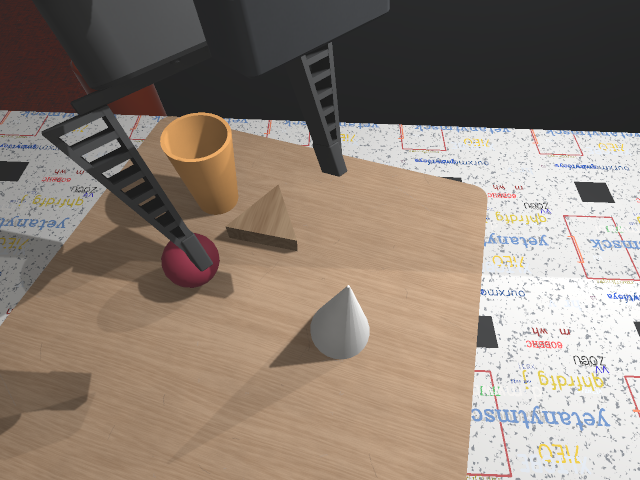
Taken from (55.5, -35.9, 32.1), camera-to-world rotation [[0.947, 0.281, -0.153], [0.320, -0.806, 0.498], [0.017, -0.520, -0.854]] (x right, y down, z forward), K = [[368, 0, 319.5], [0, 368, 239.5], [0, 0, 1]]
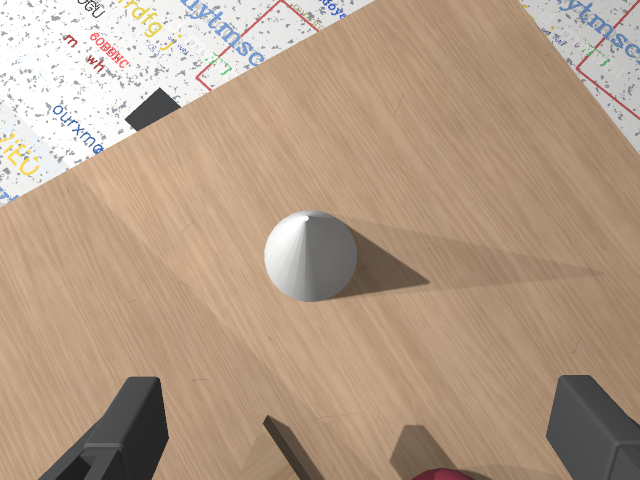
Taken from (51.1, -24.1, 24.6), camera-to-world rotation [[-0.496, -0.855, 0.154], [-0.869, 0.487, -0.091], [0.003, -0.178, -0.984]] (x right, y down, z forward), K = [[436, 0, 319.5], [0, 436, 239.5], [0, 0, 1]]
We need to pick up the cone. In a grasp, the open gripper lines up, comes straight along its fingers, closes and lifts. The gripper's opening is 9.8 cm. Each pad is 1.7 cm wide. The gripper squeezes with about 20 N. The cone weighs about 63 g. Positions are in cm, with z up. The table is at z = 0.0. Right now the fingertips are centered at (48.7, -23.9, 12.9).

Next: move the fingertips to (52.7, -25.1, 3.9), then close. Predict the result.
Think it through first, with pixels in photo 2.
Open fingertips: (217, 278) and (423, 277)
Their height above the table: 3.9 cm
Way in: clear.
The fingers overlap it by 0.7 cm from their tips.
They only catch its edge, so the first finger pushes it aside.
Answer: A finger catches its edge, and pushes it aside.
